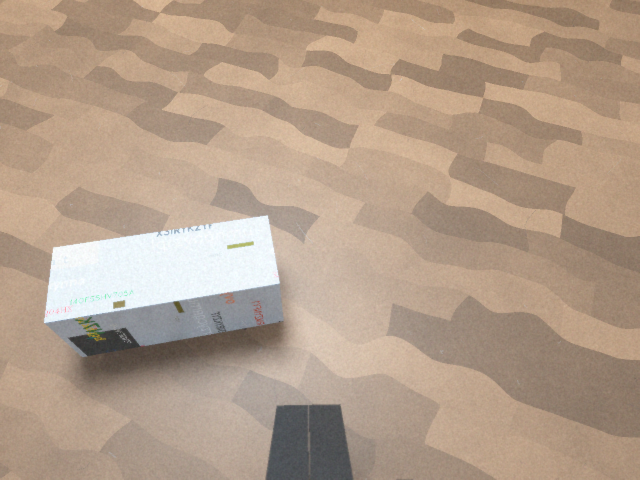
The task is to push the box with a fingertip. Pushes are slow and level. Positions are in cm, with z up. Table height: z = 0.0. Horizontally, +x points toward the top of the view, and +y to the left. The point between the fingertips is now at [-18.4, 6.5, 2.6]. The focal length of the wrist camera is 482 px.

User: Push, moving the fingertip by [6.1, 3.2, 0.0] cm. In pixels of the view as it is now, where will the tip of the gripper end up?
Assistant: [225, 265]

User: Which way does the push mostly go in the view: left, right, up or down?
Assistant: up

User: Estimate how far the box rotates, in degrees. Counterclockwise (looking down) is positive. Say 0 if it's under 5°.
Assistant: 26
